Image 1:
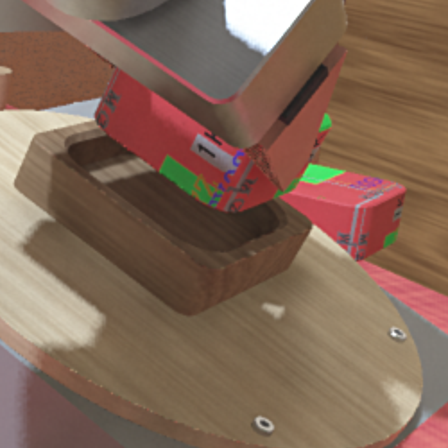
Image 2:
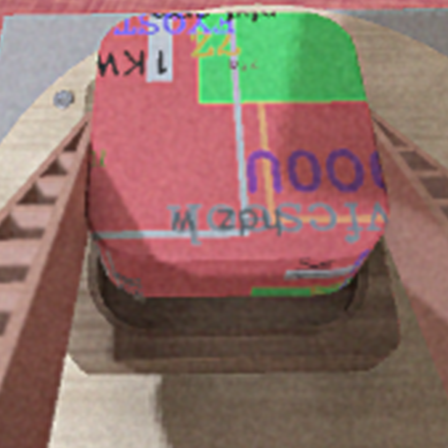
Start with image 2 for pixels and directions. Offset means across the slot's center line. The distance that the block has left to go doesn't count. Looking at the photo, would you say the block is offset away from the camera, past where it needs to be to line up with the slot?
Yes
